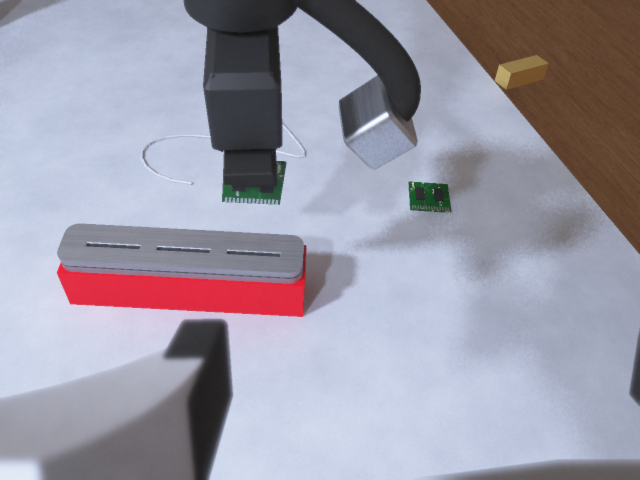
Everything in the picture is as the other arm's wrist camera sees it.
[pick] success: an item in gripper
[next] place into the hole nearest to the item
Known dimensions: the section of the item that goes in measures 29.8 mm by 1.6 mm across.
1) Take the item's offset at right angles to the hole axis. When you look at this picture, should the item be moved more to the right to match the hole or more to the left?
left
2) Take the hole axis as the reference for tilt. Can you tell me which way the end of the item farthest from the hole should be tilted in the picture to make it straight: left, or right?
Left
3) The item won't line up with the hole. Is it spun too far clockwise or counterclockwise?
It's spun 7° too far counterclockwise.
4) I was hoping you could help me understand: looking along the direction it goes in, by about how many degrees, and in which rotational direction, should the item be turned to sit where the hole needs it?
7° clockwise
